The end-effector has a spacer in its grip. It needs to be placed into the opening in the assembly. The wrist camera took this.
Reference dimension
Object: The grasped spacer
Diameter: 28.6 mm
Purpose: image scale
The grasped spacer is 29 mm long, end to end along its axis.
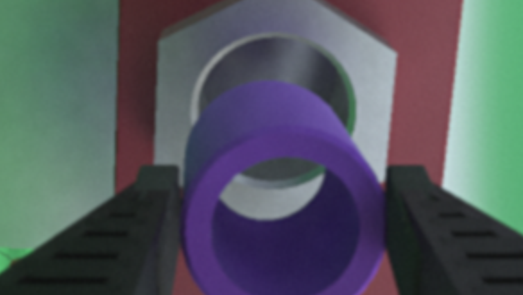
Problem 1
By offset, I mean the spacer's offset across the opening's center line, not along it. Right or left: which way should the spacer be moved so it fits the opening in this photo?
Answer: right
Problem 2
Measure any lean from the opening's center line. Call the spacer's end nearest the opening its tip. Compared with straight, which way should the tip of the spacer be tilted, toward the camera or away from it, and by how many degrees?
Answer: Toward the camera, 5.9°
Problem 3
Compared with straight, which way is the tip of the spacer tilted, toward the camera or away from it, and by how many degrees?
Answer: Away from the camera, 5.9°
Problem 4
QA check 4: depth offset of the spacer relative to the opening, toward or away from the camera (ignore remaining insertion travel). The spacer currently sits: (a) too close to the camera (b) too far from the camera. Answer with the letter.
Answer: b
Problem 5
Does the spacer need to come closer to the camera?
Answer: Yes.
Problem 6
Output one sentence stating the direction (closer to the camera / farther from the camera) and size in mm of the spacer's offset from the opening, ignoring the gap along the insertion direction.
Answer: The spacer is 3.7 mm farther from the camera.
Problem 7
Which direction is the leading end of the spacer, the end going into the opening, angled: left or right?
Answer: left
